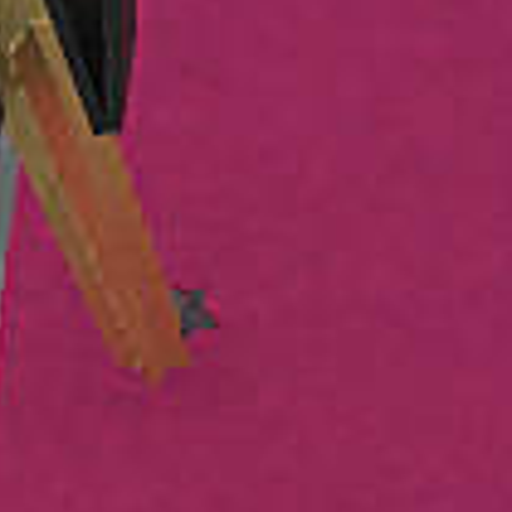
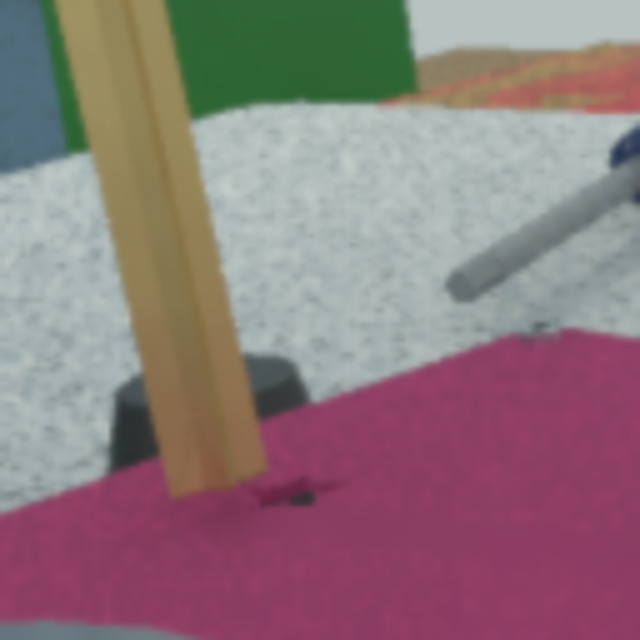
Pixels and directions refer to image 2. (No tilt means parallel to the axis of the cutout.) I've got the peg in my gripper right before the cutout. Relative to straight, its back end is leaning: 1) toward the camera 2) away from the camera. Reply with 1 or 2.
2
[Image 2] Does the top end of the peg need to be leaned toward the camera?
Yes
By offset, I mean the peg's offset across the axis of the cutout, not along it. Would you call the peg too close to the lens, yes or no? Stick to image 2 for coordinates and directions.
Yes
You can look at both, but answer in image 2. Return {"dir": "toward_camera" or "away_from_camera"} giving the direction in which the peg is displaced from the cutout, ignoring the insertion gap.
{"dir": "toward_camera"}
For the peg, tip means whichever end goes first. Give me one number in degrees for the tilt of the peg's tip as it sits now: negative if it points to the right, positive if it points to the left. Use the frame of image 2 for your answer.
-3°
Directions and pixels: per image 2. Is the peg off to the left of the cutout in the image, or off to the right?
It's off to the left.
